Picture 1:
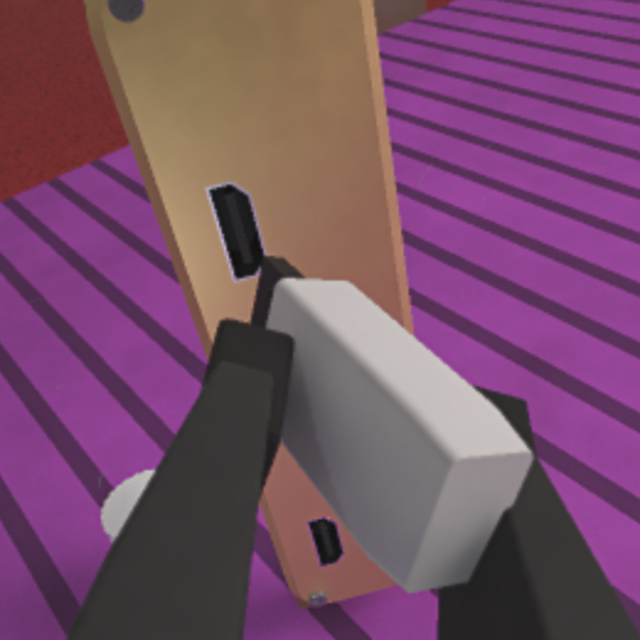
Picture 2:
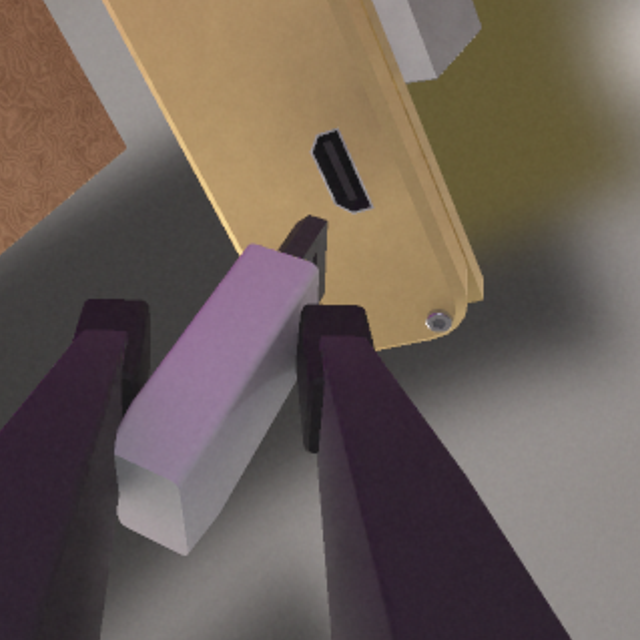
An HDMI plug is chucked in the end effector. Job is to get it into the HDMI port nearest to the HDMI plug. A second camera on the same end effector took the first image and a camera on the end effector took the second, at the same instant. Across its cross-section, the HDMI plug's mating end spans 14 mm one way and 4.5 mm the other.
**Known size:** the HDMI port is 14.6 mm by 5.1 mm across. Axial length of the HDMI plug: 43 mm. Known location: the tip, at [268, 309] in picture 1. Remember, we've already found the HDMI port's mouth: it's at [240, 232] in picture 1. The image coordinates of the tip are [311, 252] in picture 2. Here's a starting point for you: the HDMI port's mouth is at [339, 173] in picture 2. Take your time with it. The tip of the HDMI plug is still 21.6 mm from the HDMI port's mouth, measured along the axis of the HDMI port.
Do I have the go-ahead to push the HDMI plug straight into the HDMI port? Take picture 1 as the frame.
Not yet. Tilt the HDMI plug's tail end 16.5° to the left, pivoting on its tip. Twist it 26.8° anticlockwise, as seen from its tail end. Move the HDMI plug 1.2 mm to the left. Then push it straight in.
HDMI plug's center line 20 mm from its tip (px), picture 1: [343, 390]
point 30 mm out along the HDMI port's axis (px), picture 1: [268, 350]
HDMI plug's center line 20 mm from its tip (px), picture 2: [246, 353]
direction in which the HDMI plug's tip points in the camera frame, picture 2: [0.46, -0.58, 0.67]
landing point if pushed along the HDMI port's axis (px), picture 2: [332, 175]
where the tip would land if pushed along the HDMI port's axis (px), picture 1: [247, 230]
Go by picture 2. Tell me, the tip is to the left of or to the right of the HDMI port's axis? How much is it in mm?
left, 1.0 mm
